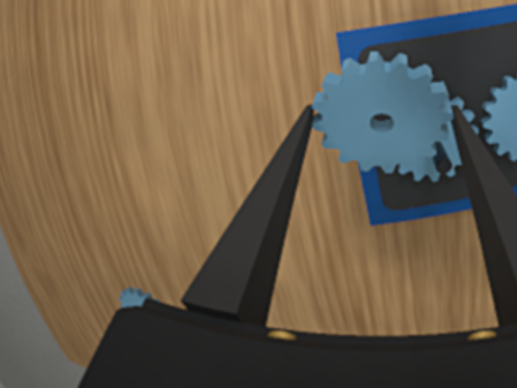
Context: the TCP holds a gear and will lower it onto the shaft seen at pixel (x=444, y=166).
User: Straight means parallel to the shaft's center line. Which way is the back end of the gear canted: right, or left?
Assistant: It's canted left.
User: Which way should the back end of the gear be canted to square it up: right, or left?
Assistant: It should be canted right.
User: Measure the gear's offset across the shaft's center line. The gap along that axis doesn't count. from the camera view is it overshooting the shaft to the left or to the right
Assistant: to the left
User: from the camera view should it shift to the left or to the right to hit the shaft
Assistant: to the right
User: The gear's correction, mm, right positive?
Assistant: 19 mm
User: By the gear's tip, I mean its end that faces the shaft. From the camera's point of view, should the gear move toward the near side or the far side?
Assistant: Toward the far side.
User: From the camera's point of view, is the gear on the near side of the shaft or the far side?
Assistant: The near side.
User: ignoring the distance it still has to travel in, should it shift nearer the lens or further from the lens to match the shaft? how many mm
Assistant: further from the lens, 36 mm
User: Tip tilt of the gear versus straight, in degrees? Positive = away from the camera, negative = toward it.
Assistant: -22°
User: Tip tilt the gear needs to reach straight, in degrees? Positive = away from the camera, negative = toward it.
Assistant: +22°
